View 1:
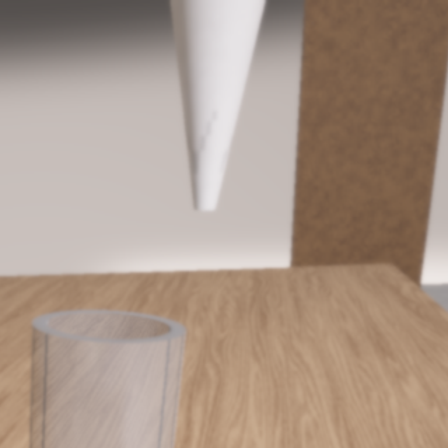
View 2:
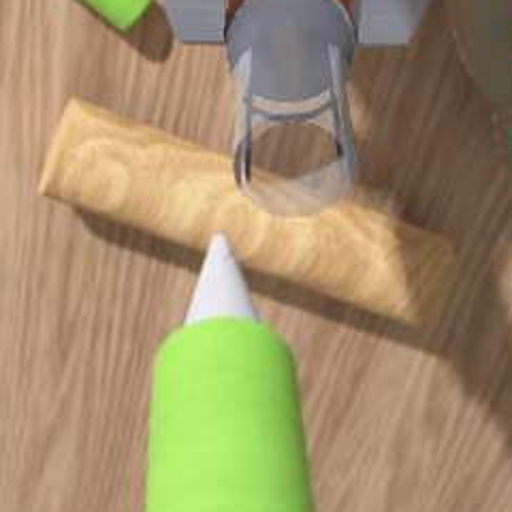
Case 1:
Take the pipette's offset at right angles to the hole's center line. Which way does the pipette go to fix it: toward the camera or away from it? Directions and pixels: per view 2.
Toward the camera, 3.6 mm.
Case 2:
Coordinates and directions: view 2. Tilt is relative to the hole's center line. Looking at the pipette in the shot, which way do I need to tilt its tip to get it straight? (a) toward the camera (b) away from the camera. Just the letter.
a
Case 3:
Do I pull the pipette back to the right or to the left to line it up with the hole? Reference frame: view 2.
right
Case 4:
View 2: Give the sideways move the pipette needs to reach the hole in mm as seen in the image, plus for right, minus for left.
+8.3 mm
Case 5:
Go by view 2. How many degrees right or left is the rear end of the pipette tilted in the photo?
3° right.
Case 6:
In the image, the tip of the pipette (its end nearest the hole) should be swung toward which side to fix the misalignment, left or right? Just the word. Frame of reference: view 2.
right
